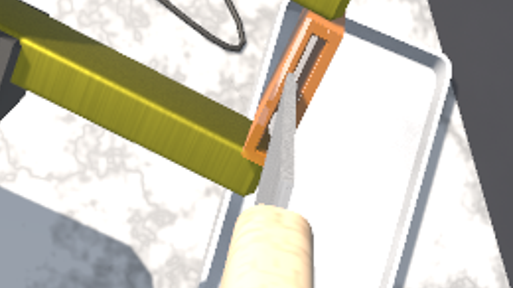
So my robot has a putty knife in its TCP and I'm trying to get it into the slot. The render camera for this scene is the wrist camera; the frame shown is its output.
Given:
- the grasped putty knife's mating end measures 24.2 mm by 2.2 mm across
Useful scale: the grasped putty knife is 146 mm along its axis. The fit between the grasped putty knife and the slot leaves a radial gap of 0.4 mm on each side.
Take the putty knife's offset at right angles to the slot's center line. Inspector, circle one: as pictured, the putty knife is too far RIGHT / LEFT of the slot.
Left

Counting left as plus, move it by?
-3 mm

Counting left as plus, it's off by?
3 mm

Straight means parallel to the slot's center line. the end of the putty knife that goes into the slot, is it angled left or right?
left

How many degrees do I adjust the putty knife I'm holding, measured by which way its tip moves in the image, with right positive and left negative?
3°

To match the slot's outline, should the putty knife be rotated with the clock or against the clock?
with

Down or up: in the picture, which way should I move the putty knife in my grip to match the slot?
up
